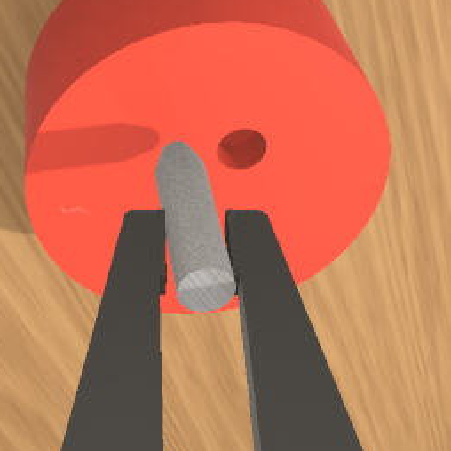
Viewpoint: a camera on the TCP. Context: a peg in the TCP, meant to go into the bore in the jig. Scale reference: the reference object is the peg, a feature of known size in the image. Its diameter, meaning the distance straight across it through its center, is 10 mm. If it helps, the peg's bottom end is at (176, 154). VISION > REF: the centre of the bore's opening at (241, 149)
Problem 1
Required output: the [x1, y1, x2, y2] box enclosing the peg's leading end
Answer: [160, 141, 191, 167]
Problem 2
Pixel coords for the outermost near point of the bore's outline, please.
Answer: (237, 129)
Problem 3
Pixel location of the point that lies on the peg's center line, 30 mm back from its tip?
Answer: (197, 252)
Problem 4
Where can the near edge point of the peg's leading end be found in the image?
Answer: (172, 142)
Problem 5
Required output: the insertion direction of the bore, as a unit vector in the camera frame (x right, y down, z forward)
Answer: [-0.10, -0.62, 0.77]
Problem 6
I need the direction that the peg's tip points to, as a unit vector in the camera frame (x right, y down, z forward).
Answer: [-0.10, -0.60, 0.79]
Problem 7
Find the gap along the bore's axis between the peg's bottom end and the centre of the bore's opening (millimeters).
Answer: 6.5 mm
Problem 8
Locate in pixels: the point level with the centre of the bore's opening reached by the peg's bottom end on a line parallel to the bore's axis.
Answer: (172, 135)
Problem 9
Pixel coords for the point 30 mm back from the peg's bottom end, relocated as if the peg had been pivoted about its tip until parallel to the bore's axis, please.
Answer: (198, 255)
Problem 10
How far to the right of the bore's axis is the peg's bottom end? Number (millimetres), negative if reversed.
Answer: -13.4
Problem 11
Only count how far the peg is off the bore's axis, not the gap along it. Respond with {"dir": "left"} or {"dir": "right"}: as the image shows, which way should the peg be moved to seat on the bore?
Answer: {"dir": "right"}
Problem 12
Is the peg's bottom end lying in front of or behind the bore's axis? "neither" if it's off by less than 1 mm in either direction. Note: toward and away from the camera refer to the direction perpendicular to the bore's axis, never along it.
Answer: in front
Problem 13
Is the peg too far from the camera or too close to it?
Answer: Too close to the camera, by 8.2 mm.
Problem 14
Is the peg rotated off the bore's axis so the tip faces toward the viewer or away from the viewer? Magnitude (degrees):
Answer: away, 2 degrees
